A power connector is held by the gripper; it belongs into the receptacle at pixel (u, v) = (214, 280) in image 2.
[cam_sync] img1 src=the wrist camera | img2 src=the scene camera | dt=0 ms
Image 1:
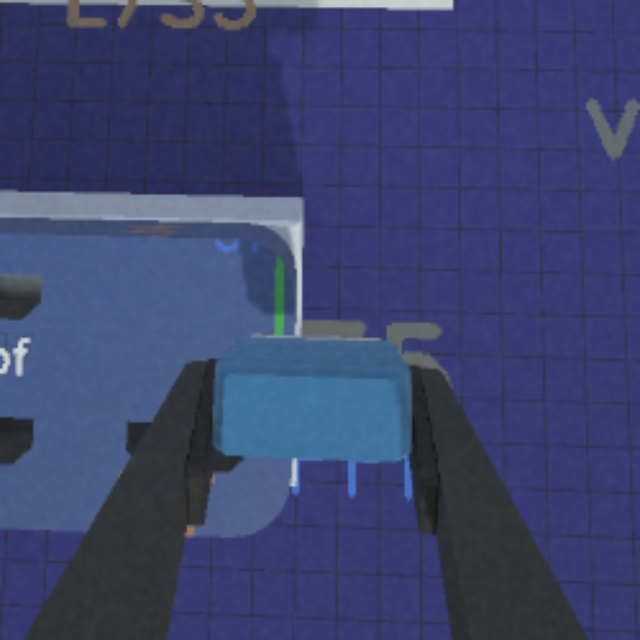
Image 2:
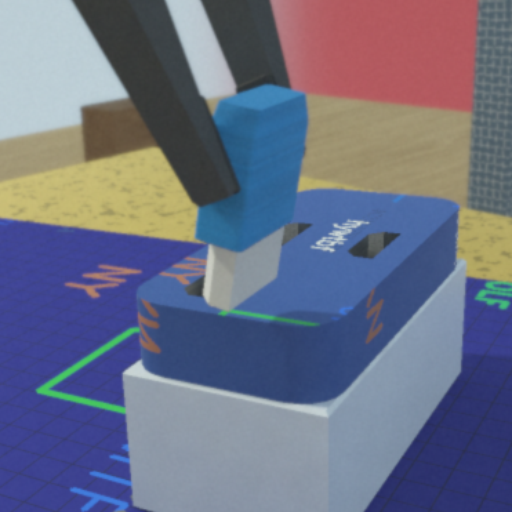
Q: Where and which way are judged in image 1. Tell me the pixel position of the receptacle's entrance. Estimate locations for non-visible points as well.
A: (187, 447)
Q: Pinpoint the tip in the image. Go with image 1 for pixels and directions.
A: (315, 360)
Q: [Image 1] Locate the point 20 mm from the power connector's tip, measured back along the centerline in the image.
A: (313, 382)
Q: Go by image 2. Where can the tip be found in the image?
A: (237, 289)
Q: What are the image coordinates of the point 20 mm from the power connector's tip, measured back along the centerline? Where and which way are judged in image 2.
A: (249, 202)
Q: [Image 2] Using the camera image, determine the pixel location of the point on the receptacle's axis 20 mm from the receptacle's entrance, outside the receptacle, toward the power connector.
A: (211, 202)
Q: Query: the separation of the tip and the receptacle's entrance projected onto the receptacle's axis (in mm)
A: 8.6
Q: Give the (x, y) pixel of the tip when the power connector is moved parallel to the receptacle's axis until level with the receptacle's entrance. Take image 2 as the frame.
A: (238, 325)
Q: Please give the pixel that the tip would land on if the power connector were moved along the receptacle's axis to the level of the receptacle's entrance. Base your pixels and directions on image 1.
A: (315, 344)
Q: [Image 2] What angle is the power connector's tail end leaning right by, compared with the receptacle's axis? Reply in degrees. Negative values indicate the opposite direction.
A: +9
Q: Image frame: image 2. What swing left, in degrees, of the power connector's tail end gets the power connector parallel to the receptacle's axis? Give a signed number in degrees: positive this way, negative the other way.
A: +9
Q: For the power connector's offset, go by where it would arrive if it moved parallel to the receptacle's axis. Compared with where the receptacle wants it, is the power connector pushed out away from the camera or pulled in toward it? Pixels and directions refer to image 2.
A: Pulled in
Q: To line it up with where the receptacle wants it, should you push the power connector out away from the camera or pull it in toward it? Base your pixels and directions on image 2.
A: Push out
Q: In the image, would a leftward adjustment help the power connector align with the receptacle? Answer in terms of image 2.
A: Yes
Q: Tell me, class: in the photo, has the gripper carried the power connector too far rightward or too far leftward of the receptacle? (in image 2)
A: It has carried it too far rightward.
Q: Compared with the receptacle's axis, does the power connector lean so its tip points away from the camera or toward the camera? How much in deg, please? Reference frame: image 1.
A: 9 deg away
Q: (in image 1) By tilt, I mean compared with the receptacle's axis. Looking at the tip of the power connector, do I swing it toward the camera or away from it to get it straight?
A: Toward
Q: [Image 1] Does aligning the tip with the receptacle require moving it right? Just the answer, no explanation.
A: No
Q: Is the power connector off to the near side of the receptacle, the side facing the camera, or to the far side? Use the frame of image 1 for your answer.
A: near
